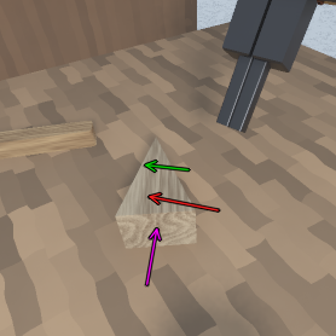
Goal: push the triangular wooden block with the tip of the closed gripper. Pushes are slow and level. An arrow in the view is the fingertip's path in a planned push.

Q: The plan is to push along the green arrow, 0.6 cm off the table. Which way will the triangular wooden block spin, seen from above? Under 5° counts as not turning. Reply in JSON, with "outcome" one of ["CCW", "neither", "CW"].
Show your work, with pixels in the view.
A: The push goes from (188, 169) to (146, 165).
In the view, it goes mostly left.
The center of mass is at (158, 201). Projected to the push's height, it's at (160, 211).
The push's line passes above the center of mass.
Pushing left, above the center of mass, turns it counterclockwise.
Answer: {"outcome": "CCW"}
